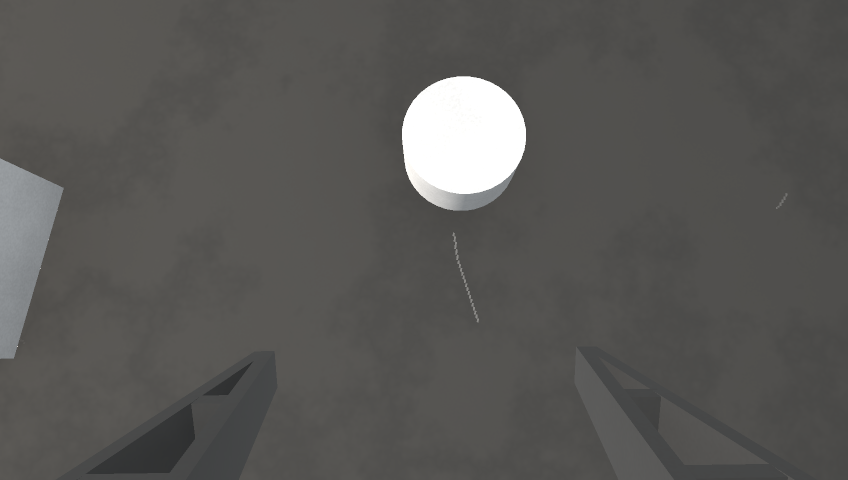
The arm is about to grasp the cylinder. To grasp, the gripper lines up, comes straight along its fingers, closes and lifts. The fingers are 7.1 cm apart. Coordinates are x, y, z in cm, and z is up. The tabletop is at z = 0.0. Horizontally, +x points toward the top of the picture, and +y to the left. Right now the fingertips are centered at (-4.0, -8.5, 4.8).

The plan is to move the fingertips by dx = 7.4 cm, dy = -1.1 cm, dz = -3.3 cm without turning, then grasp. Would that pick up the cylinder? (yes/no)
yes

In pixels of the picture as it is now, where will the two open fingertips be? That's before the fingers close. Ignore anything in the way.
(348, 126) and (573, 122)

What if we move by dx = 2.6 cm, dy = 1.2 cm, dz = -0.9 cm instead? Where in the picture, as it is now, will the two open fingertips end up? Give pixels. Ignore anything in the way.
(245, 267) and (517, 263)

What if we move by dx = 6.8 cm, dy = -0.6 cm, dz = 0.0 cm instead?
(311, 99) and (585, 95)

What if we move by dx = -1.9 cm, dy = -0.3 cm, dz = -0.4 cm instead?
(288, 448) and (586, 444)
